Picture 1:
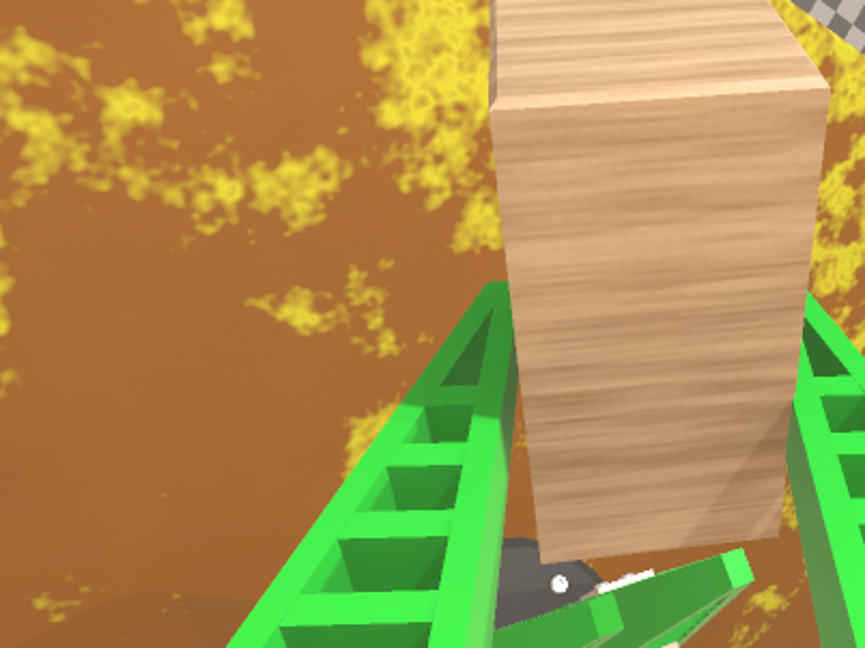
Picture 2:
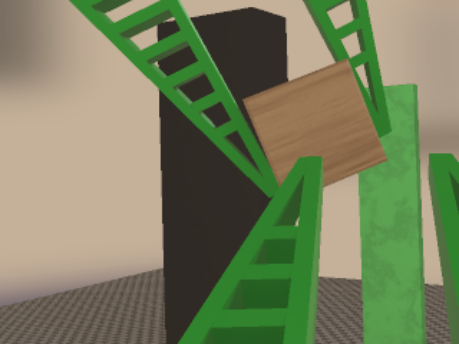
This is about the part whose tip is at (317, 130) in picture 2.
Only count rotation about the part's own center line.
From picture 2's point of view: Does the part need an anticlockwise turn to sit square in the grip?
Yes
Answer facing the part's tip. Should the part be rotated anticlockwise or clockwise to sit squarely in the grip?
Anticlockwise
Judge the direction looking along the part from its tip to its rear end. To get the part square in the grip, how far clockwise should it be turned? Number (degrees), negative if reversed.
-5.9
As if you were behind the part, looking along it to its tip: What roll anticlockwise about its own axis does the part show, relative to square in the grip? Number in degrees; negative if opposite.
5.9
